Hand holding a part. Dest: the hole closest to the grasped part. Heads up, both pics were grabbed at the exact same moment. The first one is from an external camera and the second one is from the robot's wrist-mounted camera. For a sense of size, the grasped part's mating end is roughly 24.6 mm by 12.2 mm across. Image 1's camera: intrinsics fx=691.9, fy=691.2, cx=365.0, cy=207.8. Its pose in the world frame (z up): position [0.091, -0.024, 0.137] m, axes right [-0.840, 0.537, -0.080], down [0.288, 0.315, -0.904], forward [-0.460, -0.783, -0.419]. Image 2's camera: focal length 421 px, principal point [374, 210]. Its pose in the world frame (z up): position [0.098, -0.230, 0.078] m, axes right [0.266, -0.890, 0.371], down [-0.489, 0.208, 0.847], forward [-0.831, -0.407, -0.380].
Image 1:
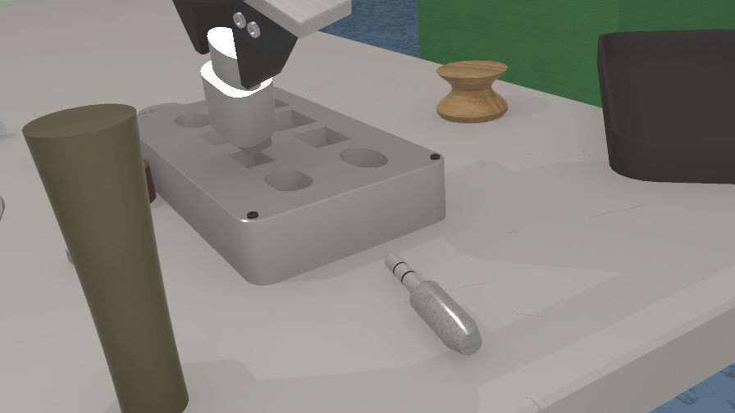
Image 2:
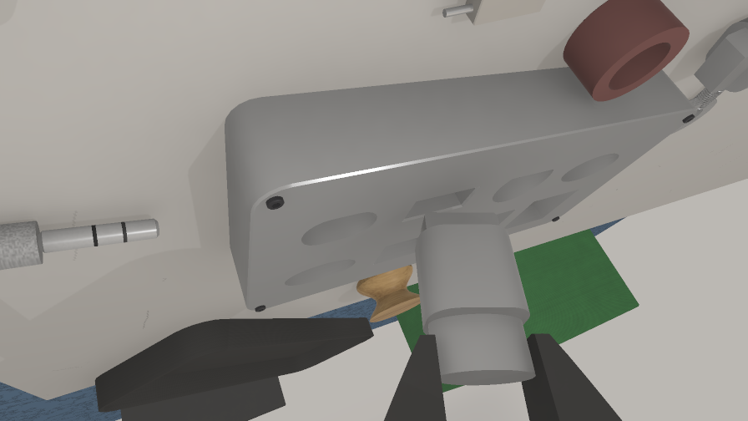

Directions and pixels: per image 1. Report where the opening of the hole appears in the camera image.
[250, 156]
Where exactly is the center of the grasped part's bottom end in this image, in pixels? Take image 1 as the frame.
[244, 139]
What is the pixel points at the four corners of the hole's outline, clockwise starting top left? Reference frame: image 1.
[227, 153], [252, 146], [275, 160], [248, 167]
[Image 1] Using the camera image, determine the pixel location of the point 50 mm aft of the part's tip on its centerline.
[233, 47]
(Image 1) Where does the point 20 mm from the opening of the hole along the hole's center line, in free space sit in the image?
[244, 115]
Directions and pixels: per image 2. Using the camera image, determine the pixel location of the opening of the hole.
[441, 204]
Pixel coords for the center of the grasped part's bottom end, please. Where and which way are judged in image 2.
[456, 222]
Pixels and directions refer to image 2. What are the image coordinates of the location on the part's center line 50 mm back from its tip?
[483, 369]
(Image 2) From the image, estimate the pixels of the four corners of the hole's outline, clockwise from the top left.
[417, 202], [478, 187], [461, 206], [404, 220]
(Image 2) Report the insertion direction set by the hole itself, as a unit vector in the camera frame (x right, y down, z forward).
[-0.37, -0.85, 0.38]
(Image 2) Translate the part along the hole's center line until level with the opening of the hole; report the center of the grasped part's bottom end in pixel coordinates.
[446, 202]
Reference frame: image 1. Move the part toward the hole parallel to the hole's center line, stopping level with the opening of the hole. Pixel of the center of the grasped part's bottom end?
[247, 156]
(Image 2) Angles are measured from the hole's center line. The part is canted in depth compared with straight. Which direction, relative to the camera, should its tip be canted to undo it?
Toward the camera
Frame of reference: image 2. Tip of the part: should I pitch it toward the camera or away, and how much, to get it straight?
Toward, 19°
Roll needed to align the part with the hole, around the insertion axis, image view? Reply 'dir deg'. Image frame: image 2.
cw 11
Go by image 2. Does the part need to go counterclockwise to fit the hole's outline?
No
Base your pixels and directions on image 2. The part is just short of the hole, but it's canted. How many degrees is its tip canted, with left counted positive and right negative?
-14°
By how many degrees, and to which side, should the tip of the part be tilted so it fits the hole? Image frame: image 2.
14° to the left
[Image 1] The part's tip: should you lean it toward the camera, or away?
toward
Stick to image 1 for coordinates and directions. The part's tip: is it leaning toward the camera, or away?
away
